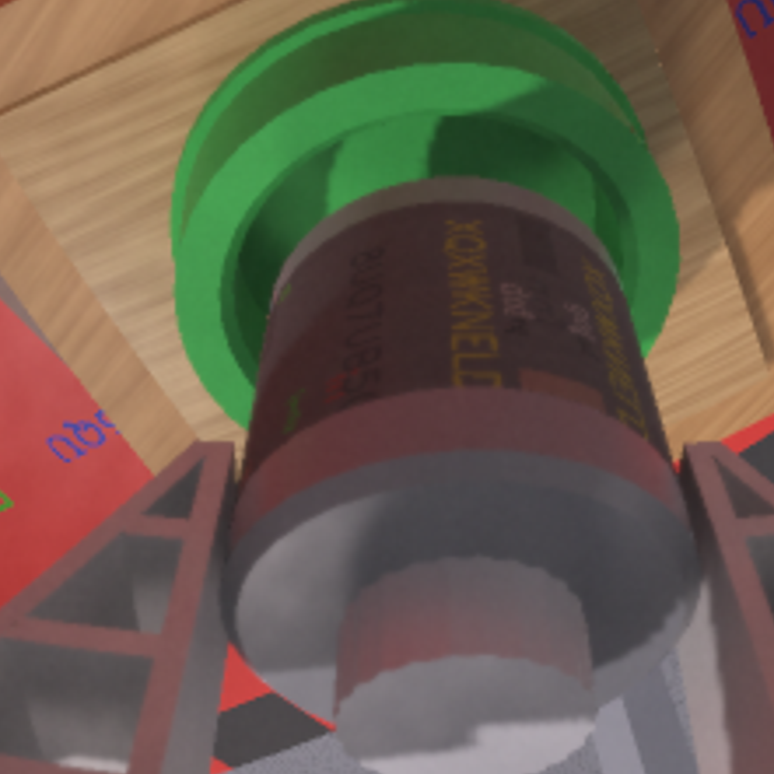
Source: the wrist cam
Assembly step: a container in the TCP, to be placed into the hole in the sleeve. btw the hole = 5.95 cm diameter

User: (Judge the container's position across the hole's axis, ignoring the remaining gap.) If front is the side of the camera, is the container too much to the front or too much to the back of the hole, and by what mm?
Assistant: Too much to the front, 3 mm.
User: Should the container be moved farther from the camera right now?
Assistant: Yes
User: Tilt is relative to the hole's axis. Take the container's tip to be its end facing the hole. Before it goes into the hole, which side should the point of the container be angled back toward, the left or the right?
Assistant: It should be angled back toward the left.
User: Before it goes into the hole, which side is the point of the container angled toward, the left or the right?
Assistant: It's angled toward the right.
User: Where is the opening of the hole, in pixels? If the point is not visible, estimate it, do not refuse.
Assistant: (434, 298)
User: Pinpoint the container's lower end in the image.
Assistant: (447, 321)
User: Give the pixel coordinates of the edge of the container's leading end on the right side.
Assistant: (606, 290)
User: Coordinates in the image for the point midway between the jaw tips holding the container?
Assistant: (457, 505)
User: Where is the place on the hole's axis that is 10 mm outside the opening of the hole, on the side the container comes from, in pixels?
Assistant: (443, 339)
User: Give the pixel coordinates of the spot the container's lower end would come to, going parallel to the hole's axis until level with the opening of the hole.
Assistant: (437, 283)
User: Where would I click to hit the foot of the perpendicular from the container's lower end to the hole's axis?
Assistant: (443, 337)
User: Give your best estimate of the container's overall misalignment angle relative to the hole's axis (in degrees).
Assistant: 7
